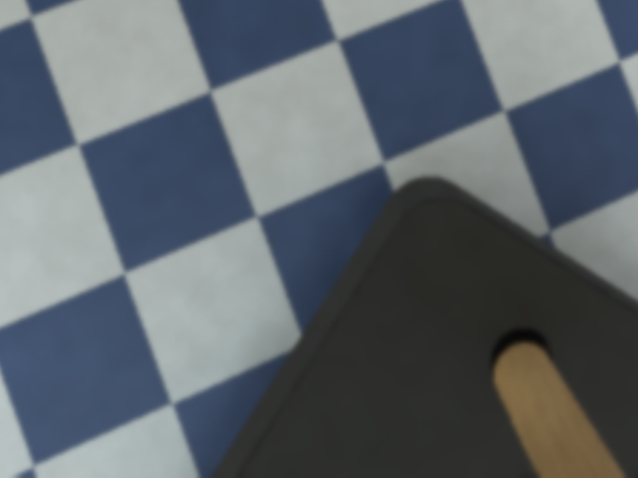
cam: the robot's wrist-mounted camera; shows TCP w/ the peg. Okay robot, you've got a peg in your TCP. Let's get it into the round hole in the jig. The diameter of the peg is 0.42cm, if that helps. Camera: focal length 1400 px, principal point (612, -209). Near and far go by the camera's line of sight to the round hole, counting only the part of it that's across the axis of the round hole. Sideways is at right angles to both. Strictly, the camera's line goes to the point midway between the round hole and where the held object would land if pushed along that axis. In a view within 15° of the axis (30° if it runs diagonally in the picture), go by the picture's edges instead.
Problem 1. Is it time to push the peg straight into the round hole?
Yes. It's lined up and straight, so guide it straight in.
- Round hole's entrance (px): (521, 359)
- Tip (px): (523, 373)
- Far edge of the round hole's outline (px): (537, 387)
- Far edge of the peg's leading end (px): (537, 398)
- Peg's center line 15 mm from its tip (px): (558, 438)
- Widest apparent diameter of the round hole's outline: 66 px
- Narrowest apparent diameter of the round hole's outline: 61 px
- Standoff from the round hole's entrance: 1.5 mm
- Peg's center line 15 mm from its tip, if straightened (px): (559, 438)
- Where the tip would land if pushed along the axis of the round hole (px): (520, 368)
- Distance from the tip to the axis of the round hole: 0.6 mm
